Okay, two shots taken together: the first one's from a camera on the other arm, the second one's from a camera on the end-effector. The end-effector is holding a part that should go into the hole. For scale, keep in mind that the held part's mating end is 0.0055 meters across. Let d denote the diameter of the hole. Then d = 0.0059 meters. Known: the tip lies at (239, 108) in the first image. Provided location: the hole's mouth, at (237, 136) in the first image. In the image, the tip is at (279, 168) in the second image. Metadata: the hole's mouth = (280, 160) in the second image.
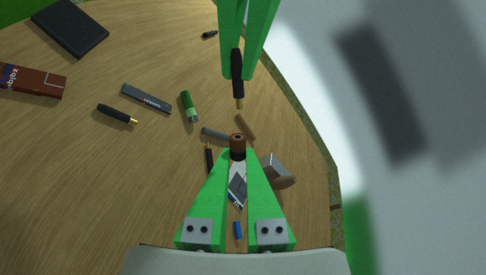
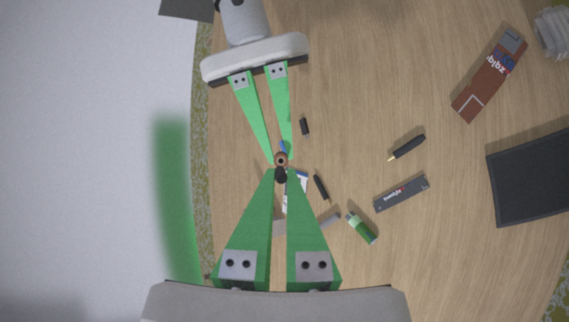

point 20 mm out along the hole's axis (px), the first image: (237, 116)
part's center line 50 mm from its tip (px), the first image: (235, 50)
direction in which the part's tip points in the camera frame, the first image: [0.06, 0.85, 0.53]
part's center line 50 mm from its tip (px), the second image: (281, 179)
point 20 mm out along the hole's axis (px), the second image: (280, 164)
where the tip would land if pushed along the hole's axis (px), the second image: (279, 164)
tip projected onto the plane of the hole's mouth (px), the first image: (239, 135)
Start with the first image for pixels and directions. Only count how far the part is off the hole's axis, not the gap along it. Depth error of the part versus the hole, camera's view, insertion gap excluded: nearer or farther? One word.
farther
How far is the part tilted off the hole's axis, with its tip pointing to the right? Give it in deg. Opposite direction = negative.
3
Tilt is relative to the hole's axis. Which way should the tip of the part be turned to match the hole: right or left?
Left
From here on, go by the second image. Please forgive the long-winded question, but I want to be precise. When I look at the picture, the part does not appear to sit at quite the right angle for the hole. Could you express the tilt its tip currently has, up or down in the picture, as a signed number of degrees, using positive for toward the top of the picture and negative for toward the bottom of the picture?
-2°
